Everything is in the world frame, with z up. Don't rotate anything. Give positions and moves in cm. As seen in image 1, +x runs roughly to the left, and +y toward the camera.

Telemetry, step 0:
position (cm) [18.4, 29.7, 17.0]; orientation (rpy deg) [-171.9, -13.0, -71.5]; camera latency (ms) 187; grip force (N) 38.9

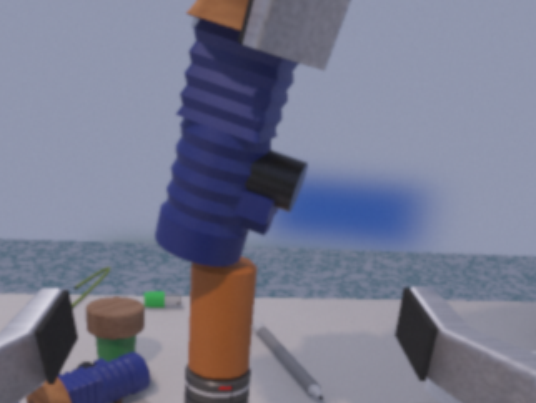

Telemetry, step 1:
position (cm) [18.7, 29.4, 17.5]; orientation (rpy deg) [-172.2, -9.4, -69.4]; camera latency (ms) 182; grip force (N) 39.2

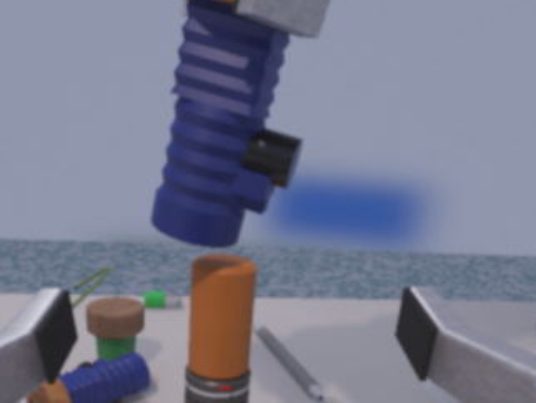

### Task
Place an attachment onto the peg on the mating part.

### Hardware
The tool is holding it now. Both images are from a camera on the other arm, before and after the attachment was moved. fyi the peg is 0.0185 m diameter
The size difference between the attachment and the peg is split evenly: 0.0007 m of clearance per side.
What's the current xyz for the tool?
[18.7, 29.4, 17.5]

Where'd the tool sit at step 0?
[18.4, 29.7, 17.0]

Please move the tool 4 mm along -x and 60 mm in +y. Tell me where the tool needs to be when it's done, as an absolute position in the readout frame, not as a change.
[18.3, 35.4, 17.5]
